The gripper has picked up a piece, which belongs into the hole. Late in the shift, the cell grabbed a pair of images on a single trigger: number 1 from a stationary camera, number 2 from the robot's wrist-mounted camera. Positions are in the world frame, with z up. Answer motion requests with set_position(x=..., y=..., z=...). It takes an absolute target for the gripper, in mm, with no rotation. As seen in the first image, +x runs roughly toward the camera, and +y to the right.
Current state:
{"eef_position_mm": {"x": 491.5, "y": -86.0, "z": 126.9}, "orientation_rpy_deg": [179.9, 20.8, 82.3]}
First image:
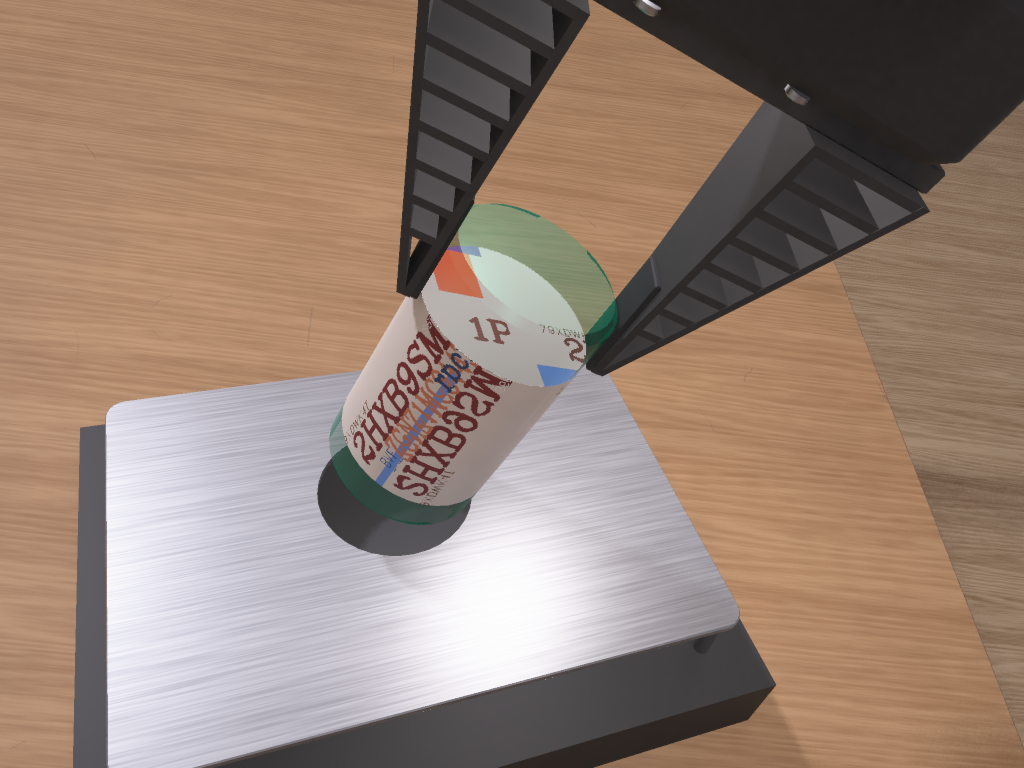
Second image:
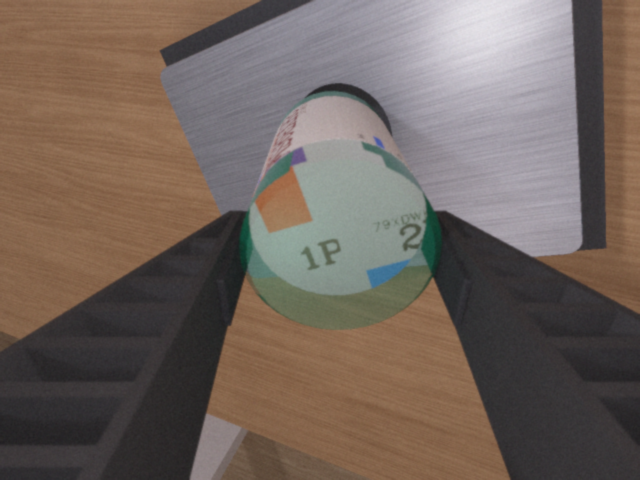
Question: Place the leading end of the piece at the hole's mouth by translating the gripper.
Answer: set_position(x=491.4, y=-87.4, z=111.5)
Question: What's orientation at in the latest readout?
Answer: [179.9, 20.8, 82.3]
